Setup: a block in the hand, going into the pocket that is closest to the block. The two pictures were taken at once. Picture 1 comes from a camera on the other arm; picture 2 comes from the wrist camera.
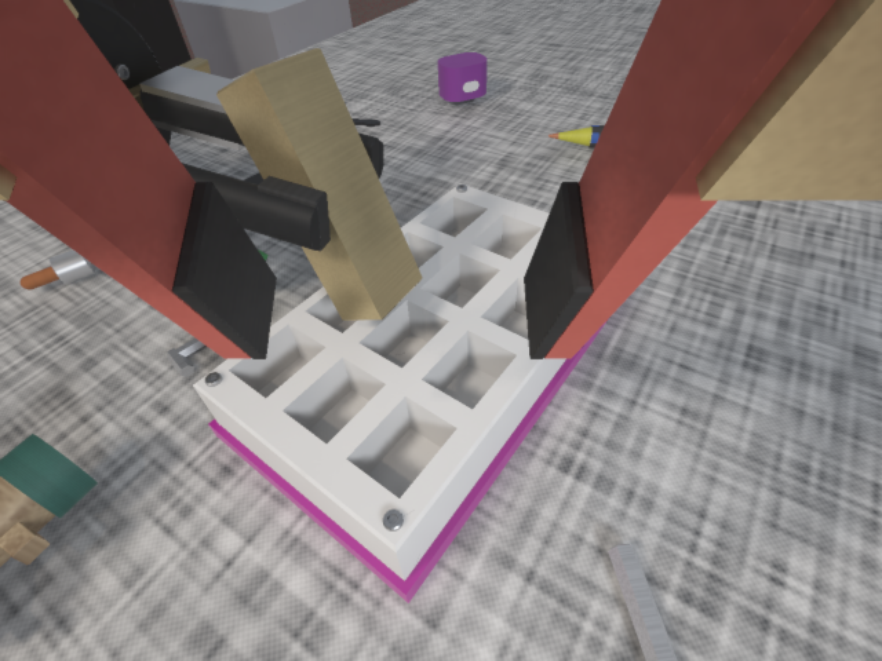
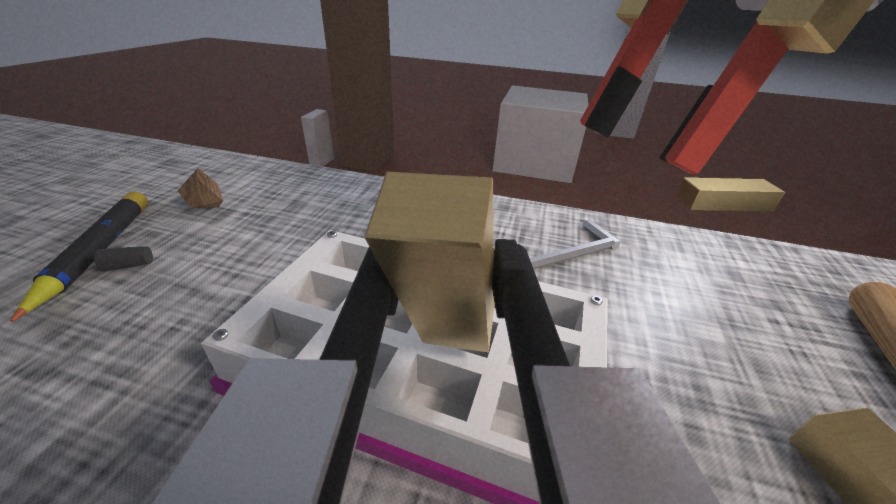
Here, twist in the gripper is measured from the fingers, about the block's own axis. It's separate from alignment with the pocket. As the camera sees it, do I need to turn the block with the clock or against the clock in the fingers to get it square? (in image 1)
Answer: against
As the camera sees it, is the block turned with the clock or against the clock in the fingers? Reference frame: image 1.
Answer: with
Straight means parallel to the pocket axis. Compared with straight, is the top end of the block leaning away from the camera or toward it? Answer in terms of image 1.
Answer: Away
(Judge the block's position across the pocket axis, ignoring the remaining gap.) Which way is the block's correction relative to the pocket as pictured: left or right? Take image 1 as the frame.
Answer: Right
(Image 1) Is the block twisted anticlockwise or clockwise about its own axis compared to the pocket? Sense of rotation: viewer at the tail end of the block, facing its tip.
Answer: Anticlockwise
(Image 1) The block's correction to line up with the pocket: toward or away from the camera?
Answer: Toward
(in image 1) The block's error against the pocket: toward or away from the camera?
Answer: Away
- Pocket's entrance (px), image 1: (404, 331)
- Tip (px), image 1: (383, 300)
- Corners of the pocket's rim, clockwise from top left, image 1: (358, 342), (406, 300), (449, 321), (402, 368)
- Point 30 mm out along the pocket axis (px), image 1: (395, 268)
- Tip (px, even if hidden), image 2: (459, 324)
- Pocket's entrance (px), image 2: (462, 330)
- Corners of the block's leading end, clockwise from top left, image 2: (433, 300), (492, 307), (487, 351), (425, 342)
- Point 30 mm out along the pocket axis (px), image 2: (467, 278)
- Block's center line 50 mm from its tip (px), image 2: (444, 266)
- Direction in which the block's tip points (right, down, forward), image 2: [0.11, 0.51, 0.85]
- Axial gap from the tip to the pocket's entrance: 12.0 mm
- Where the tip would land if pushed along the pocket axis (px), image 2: (457, 344)
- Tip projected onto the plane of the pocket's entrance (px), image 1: (387, 323)
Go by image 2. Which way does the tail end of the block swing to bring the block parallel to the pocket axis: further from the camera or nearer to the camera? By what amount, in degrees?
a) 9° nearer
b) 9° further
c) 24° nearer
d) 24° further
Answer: d
